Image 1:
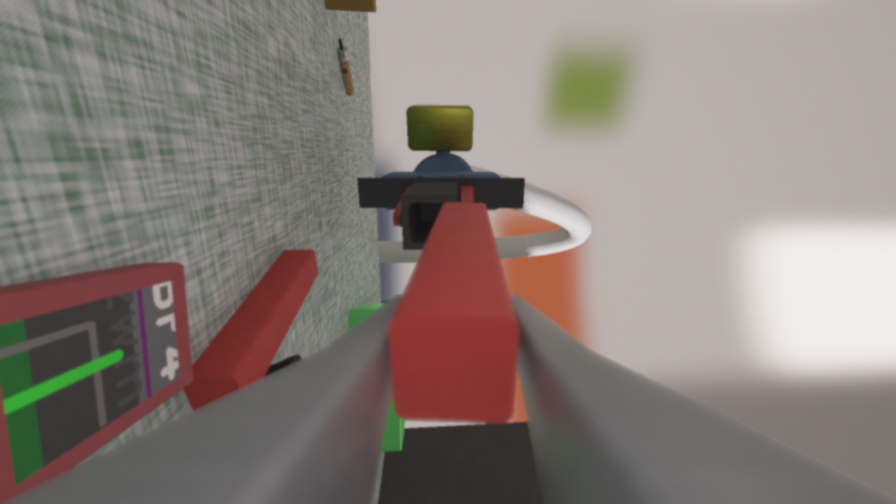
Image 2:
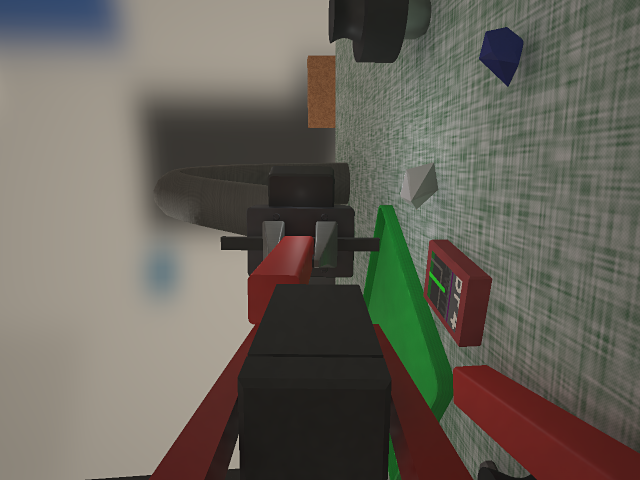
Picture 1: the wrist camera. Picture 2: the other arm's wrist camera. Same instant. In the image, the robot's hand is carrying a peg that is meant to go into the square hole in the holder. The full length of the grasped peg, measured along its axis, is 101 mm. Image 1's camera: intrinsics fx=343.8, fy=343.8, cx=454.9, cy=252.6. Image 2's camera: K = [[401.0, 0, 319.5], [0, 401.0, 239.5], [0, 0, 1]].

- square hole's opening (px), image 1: (429, 223)
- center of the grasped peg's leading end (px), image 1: (464, 224)
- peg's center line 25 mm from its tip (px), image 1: (462, 239)
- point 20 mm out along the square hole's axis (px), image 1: (425, 233)
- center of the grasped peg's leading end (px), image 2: (273, 300)
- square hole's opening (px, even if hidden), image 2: (317, 323)
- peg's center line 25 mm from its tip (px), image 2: (282, 282)
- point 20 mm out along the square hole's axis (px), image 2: (318, 304)
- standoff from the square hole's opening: 1.59 cm
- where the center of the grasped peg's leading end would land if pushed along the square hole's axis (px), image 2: (267, 315)
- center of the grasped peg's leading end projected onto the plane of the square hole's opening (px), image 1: (463, 217)
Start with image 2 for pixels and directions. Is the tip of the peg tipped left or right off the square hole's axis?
left
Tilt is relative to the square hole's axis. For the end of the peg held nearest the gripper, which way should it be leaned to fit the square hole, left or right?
left
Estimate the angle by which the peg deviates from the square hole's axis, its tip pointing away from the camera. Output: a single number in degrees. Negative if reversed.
0
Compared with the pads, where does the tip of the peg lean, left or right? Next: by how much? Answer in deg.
2 degrees left
